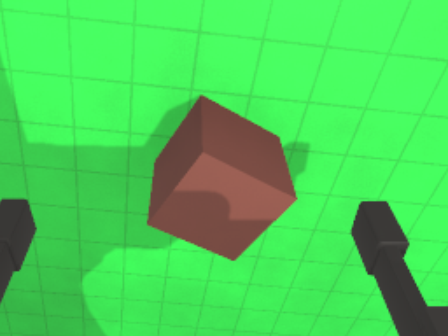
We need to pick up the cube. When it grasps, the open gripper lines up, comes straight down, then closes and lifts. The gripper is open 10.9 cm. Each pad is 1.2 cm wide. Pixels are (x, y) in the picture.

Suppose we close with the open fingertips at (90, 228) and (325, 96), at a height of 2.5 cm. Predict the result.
It's held firmly, and lifts cleanly.
